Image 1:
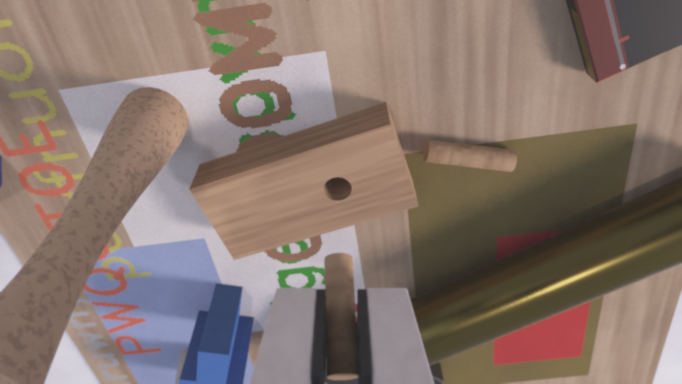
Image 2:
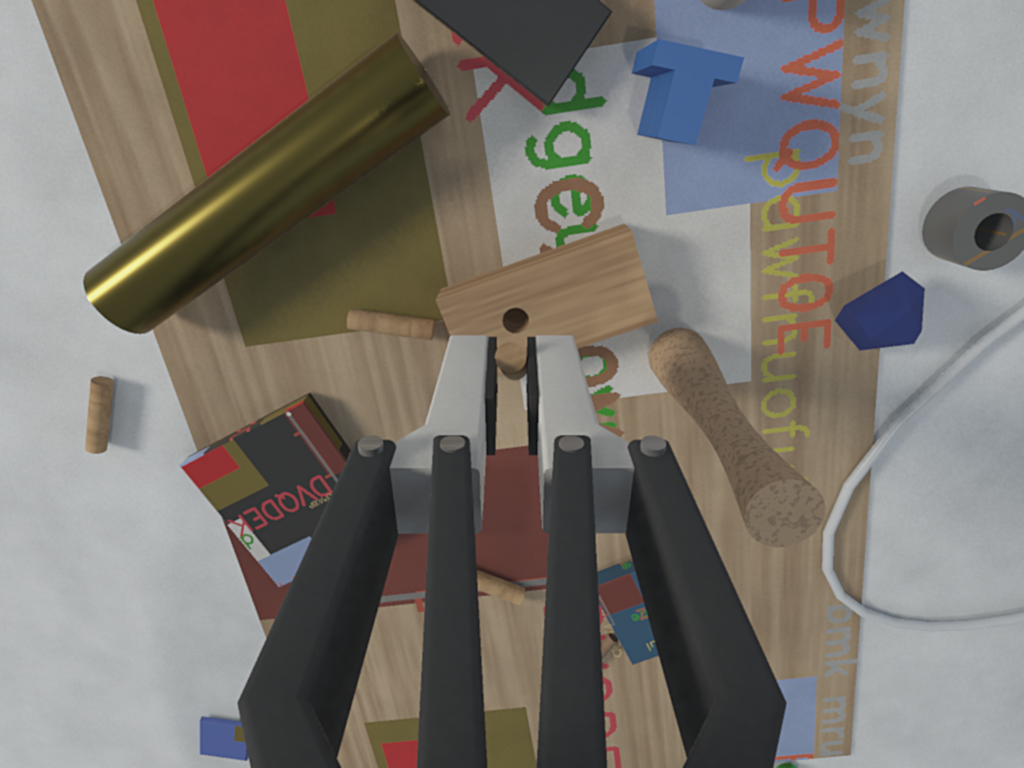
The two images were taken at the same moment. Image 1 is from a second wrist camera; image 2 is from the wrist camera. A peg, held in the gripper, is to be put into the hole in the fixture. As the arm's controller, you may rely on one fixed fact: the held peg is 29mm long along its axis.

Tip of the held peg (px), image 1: (338, 258)
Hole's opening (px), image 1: (337, 189)
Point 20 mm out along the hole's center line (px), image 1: (338, 228)
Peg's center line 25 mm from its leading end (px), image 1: (342, 357)
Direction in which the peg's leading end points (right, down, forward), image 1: [-0.04, -0.87, 0.50]
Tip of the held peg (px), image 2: (514, 367)
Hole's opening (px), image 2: (515, 320)
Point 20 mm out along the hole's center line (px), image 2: (515, 339)
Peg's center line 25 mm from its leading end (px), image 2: (511, 359)
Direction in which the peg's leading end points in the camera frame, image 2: [0.04, 0.06, 1.00]
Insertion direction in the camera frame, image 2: [0.01, -0.38, 0.93]
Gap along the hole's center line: 36 mm
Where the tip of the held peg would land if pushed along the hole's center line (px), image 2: (515, 328)
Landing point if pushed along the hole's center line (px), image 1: (337, 181)
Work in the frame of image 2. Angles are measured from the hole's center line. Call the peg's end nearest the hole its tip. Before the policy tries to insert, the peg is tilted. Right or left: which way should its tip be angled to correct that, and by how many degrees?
Left, 2.0 degrees
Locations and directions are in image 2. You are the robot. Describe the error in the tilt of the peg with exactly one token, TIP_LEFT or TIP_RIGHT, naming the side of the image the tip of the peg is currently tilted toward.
TIP_RIGHT
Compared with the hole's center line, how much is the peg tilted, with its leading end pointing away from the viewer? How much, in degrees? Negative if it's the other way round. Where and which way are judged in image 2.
25.2
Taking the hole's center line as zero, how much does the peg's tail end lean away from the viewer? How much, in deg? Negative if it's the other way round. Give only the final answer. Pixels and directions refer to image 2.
-25.2
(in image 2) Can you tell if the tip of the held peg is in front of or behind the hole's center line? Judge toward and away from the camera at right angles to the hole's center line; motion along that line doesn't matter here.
Behind
